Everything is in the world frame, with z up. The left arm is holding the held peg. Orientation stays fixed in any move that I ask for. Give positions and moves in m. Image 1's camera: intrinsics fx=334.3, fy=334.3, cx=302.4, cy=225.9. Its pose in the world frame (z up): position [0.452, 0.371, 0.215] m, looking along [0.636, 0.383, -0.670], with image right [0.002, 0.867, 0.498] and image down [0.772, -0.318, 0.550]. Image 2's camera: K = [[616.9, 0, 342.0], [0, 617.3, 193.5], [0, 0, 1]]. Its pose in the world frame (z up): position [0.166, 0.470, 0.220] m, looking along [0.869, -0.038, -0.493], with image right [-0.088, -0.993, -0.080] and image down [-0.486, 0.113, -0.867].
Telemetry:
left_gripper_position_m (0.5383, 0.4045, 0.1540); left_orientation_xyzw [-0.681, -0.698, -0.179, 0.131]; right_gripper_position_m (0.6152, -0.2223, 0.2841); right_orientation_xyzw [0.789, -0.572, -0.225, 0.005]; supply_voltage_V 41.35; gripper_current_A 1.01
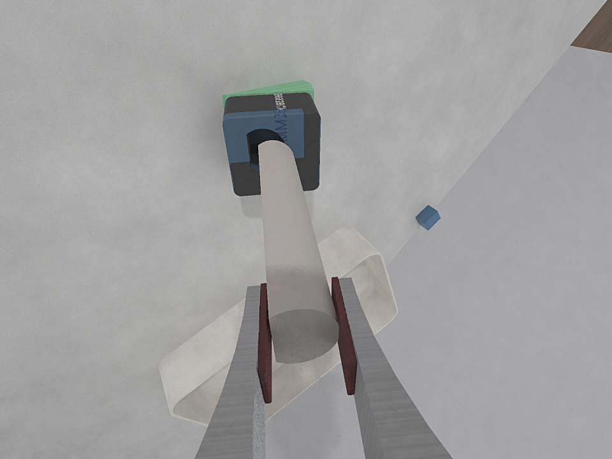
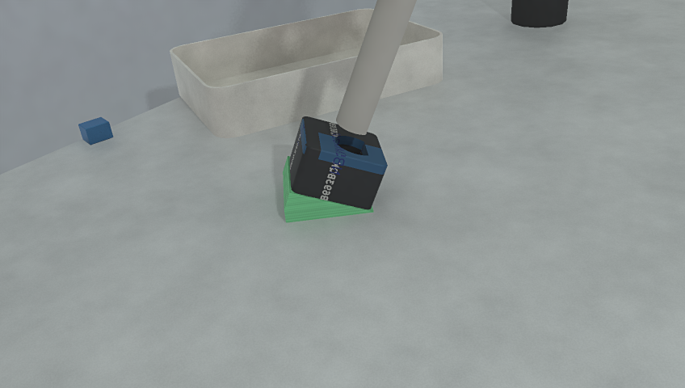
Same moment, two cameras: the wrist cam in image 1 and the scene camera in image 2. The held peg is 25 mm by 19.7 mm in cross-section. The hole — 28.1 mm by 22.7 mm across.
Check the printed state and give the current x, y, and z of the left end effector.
(0.5383, 0.4045, 0.1540)

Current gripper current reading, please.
1.01 A
